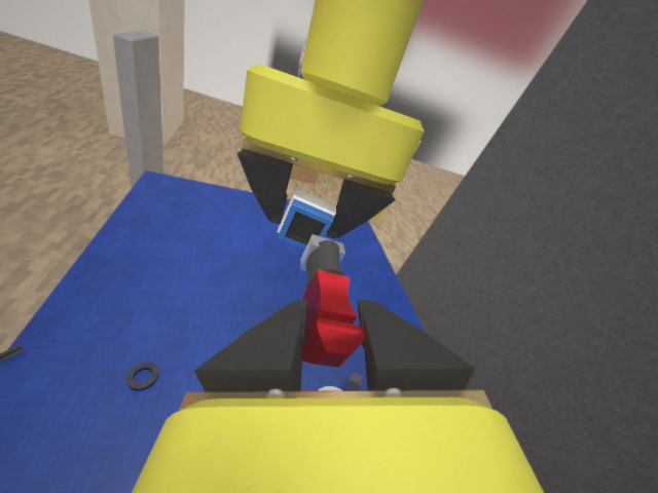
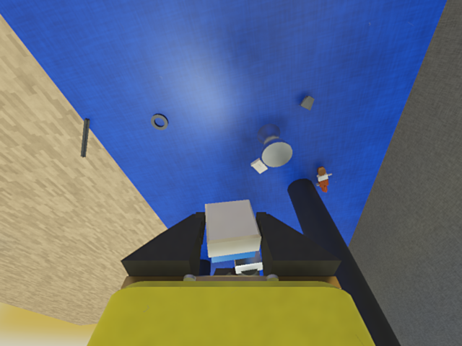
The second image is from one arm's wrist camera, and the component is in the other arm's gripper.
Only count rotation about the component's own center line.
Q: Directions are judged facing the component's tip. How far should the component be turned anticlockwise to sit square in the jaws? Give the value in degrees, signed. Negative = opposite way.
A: -24
